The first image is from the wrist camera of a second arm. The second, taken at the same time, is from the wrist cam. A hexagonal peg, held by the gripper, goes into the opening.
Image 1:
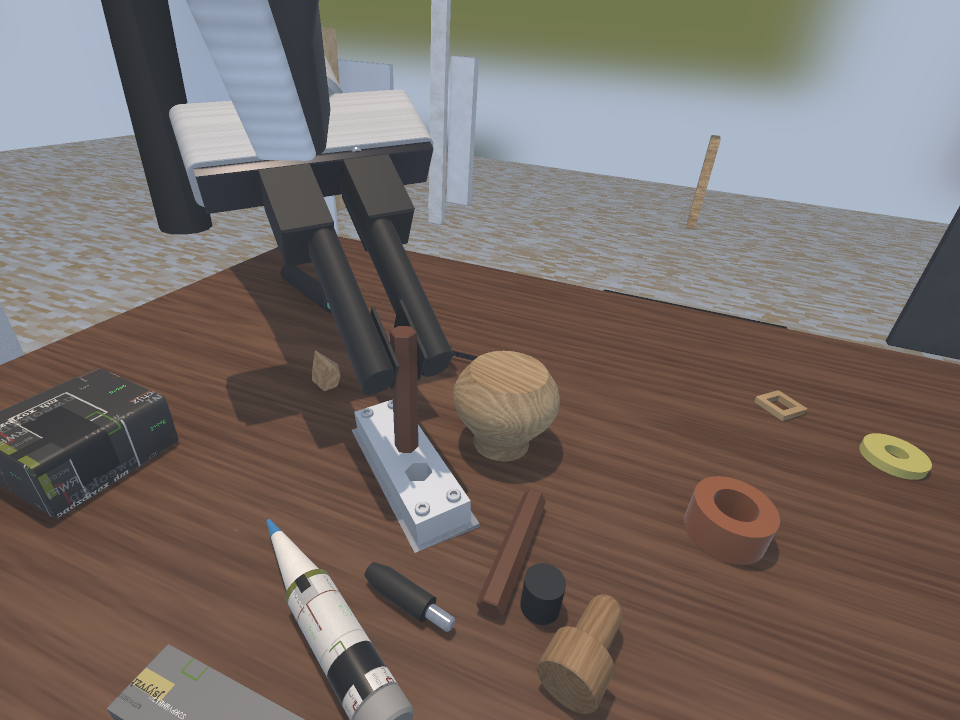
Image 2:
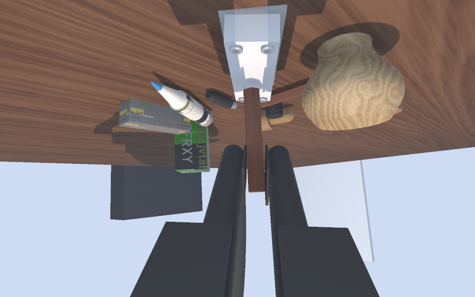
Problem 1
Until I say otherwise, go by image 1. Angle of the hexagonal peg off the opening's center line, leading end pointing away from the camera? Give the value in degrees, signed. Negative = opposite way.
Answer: -2

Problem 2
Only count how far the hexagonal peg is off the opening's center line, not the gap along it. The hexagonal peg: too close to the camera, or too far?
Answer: Too far

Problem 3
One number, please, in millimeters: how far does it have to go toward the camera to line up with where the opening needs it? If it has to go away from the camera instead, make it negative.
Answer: +11.3 mm

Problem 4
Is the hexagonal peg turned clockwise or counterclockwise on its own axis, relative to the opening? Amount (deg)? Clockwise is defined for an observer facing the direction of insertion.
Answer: 0 degrees

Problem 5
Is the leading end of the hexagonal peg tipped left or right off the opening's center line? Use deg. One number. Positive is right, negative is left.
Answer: -4

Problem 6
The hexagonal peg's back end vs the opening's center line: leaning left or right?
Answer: right

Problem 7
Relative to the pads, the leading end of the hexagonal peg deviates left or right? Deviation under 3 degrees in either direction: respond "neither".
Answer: left
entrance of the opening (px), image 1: x=418, y=471
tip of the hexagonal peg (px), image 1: x=406, y=446
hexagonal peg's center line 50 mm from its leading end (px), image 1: x=403, y=357
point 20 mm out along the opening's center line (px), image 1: x=415, y=440
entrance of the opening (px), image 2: x=252, y=87
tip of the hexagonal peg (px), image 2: x=251, y=90
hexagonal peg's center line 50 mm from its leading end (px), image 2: x=255, y=170
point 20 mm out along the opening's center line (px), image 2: x=251, y=116
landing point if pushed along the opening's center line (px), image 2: x=251, y=80
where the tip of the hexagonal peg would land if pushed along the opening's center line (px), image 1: x=407, y=456
